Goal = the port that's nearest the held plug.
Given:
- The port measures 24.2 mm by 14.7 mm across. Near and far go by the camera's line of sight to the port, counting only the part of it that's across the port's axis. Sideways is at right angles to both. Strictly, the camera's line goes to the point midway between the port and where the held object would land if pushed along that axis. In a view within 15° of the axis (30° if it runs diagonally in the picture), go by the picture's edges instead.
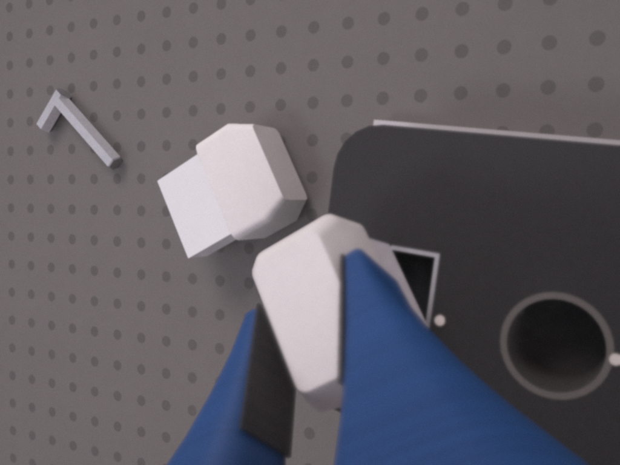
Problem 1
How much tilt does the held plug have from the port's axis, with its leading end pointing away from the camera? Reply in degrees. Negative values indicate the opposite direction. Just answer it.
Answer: +5
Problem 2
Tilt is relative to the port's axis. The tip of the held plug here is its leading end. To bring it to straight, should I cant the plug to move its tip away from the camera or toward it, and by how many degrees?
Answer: Tip toward the camera, 5°
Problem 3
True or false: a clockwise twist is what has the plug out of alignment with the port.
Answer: False
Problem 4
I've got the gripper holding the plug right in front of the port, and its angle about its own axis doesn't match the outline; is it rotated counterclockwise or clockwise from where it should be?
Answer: It's rotated 37° counterclockwise from where it should be.
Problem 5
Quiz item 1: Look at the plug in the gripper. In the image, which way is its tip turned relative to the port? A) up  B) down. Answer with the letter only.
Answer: B
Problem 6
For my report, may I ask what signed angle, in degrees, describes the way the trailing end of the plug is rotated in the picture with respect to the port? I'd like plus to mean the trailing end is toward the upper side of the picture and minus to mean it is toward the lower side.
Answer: +8°
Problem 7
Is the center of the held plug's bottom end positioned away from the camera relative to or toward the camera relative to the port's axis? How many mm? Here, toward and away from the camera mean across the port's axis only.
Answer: away, 0.3 mm
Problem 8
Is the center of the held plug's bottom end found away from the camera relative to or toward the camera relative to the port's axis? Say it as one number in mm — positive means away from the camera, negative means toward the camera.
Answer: +0.3
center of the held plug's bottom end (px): (383, 313)
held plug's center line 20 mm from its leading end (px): (343, 312)
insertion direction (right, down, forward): [0.46, -0.03, 0.89]
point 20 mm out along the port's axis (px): (352, 325)
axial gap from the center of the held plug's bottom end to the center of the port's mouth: 4.0 mm
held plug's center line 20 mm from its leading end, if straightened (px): (341, 330)
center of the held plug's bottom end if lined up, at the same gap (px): (385, 312)
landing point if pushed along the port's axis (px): (391, 310)
